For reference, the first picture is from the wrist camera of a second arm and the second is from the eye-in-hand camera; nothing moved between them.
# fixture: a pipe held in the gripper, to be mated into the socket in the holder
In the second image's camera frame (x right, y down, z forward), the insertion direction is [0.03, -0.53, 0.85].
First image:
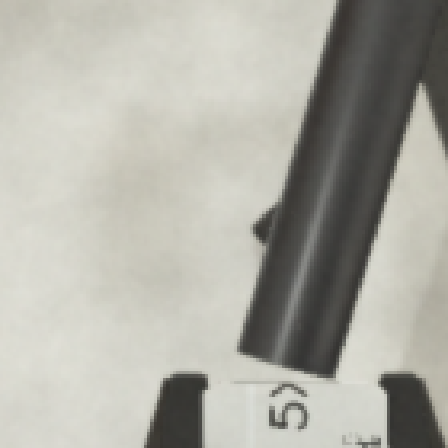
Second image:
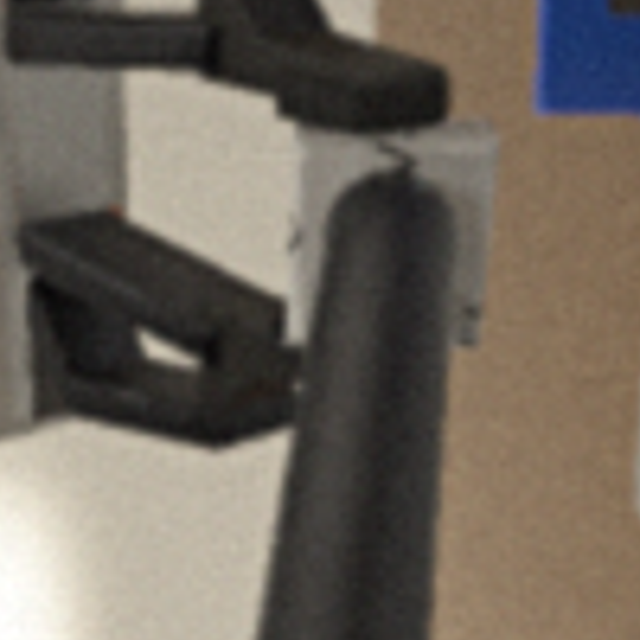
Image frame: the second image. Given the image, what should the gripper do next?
Swing the pipe's tail end 4° to the right and 16° toward the top of the picture, pivoting on its tip. Then guide it straight in.
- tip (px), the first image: (285, 365)
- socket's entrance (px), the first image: (286, 383)
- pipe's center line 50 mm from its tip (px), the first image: (360, 102)
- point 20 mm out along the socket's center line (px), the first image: (286, 274)
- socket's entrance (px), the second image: (391, 239)
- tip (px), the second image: (390, 244)
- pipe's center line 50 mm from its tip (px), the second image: (364, 465)
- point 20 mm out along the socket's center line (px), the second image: (394, 279)
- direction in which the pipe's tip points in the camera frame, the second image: [0.11, -0.74, 0.66]
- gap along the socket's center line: 3.3 mm
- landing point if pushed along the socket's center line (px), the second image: (390, 238)
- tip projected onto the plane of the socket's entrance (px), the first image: (285, 383)
